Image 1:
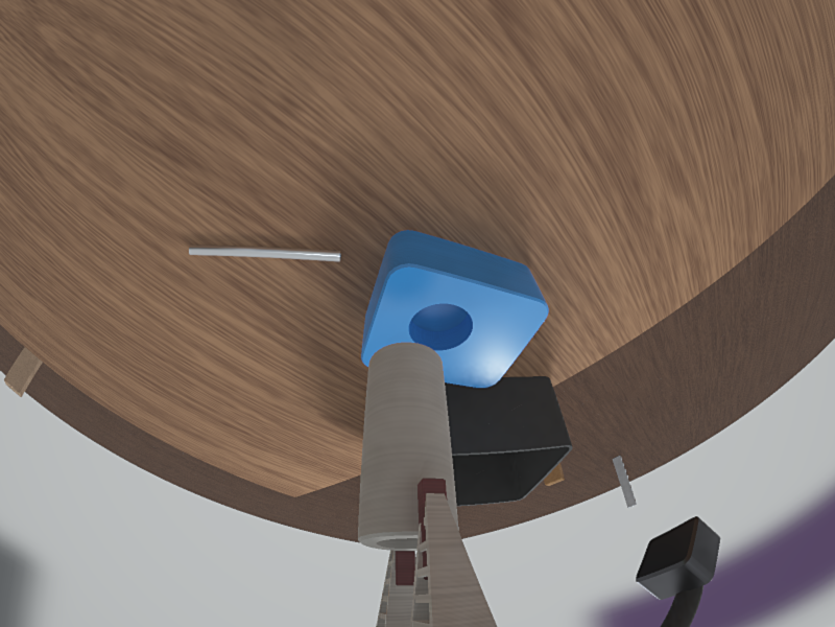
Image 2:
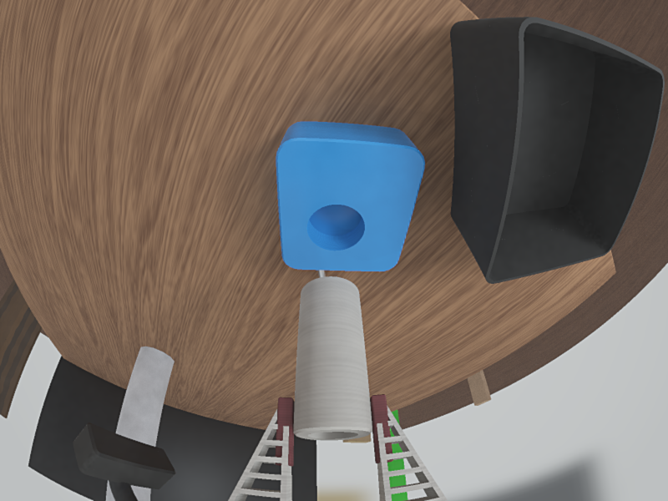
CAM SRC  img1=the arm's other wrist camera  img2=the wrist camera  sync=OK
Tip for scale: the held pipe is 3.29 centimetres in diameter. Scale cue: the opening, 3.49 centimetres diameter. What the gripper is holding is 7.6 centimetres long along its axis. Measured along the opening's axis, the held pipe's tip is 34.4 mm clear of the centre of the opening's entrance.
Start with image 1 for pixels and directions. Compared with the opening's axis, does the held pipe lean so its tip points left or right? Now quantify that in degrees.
Right, 0.3°
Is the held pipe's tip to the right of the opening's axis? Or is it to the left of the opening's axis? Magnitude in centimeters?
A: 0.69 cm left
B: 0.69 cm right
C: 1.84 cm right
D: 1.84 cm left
D
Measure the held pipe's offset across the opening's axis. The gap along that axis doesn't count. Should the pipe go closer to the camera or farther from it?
Farther
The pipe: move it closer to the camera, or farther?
Farther
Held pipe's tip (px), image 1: (405,367)
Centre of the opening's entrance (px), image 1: (441,328)
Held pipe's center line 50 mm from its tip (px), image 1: (407,474)
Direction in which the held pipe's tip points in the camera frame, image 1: [-0.03, -0.67, 0.74]
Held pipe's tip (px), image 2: (329,296)
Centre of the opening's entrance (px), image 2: (336,229)
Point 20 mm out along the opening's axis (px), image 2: (337,251)
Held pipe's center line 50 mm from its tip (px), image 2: (331,380)
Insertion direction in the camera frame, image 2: [-0.03, -0.68, 0.73]
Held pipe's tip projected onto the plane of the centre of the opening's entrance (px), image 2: (329,254)
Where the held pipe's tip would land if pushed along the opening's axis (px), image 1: (405,316)
